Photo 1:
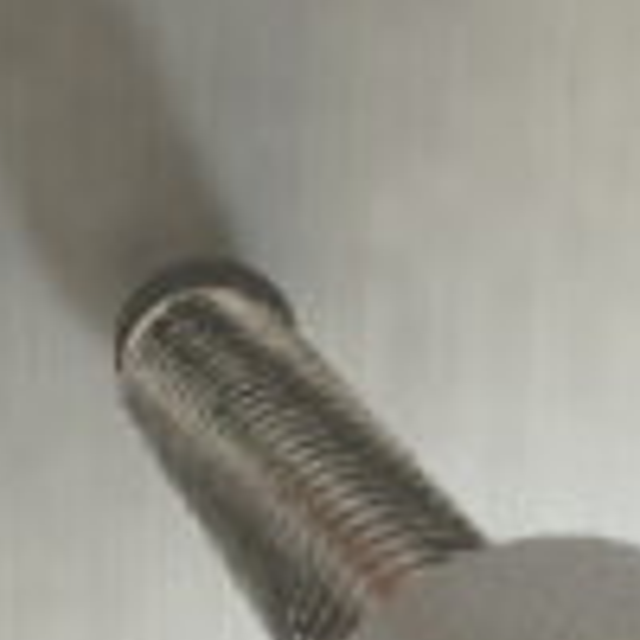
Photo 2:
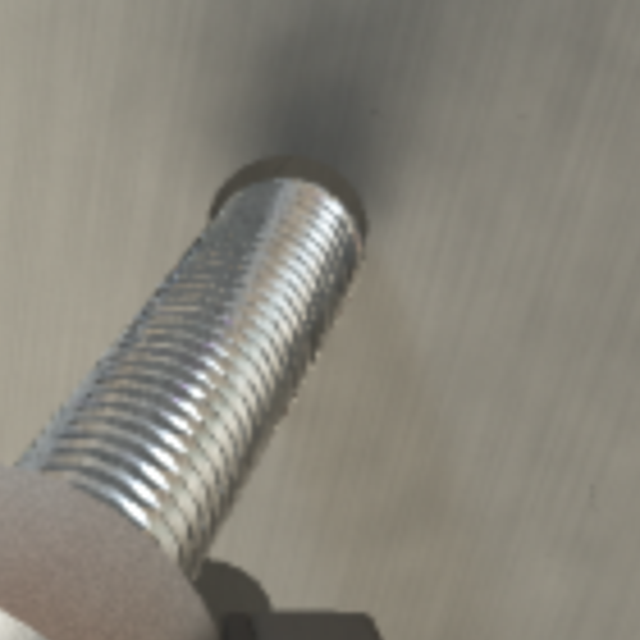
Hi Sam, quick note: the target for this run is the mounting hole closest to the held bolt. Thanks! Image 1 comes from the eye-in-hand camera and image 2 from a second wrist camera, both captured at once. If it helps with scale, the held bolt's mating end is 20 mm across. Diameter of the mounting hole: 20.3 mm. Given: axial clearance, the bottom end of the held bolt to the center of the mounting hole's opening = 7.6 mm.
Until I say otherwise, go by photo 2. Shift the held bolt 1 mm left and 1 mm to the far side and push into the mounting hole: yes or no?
No. Swing the held bolt's back end 8 deg right and 3 deg to the far side, pivoting on its tip. Then make that move, and push it straight in.
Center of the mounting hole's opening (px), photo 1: [207, 348]
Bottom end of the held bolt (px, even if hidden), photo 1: [208, 371]
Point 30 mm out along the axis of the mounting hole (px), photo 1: [239, 423]
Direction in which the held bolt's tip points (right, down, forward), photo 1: [-0.37, -0.31, 0.88]
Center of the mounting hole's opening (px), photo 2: [285, 229]
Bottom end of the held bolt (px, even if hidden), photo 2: [285, 251]
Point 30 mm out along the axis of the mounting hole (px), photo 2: [255, 338]
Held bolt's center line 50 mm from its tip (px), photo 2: [169, 423]
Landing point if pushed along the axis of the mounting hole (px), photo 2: [292, 226]
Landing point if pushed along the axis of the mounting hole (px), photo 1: [200, 354]
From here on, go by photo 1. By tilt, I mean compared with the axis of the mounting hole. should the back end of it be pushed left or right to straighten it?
left
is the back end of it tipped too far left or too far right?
right
